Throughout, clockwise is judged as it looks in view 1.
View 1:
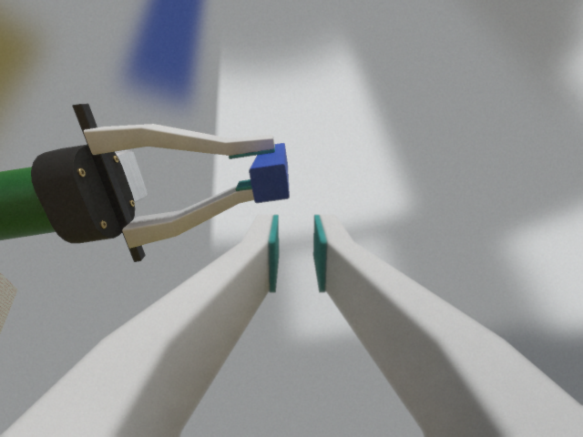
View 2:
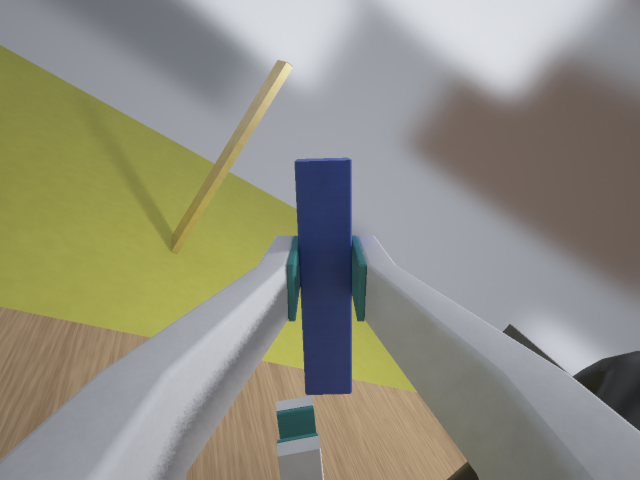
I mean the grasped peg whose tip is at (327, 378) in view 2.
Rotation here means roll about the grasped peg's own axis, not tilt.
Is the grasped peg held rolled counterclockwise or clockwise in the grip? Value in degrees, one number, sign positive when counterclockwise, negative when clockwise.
0
